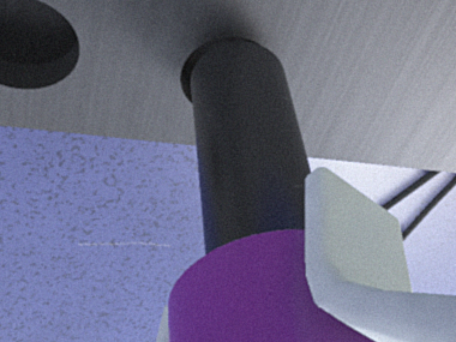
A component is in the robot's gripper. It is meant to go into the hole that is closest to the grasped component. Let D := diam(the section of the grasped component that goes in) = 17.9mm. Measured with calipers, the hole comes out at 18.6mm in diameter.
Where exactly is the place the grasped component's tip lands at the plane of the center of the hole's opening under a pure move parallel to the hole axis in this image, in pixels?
[236, 72]

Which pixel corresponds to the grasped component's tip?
[238, 82]

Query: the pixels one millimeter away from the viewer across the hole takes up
4.2

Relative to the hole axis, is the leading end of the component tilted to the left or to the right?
Right

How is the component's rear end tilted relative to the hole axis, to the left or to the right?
Left

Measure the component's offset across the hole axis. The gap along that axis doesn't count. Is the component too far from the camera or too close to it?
Too close to the camera, by 0.9 mm.

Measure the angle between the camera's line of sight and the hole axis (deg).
38°

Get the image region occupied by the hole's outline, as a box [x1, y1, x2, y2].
[180, 36, 276, 114]

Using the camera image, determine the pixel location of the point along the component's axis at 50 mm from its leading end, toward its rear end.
[278, 307]

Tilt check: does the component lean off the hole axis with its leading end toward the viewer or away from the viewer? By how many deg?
Away, 2°

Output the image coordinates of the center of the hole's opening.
[229, 77]

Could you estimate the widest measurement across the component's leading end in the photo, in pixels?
95 px

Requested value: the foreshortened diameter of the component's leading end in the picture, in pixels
76 px
